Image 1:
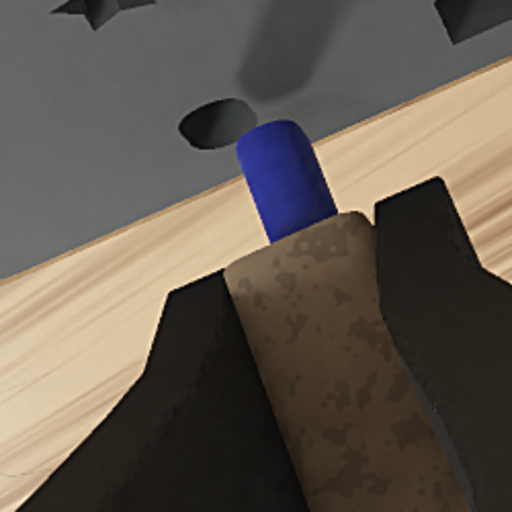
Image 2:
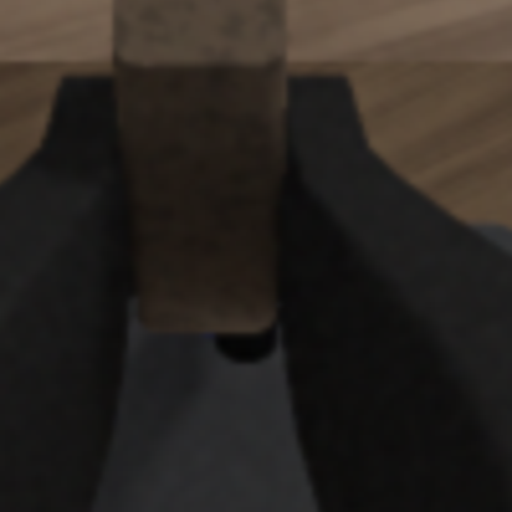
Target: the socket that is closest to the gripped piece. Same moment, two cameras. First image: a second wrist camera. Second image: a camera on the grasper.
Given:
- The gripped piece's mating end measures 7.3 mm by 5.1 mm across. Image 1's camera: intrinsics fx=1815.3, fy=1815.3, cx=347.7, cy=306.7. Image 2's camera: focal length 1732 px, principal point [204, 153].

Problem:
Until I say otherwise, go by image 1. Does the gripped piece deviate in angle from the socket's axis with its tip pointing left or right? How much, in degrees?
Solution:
Left, 1°

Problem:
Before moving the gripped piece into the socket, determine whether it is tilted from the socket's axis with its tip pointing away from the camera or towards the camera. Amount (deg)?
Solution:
0°
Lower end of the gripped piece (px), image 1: [271, 143]
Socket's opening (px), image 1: [218, 124]
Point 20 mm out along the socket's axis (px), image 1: [308, 370]
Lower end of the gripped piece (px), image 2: [208, 297]
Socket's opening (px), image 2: [245, 322]
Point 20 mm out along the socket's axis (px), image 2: [250, 182]
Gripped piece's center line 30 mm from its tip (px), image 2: [202, 62]
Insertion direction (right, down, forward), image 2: [0.00, 0.59, 0.81]
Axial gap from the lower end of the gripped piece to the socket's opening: 0.003 m
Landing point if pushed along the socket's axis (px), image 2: [208, 314]
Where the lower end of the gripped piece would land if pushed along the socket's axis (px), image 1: [259, 111]

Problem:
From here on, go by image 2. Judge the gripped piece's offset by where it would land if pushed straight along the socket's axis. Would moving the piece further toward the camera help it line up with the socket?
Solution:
Yes
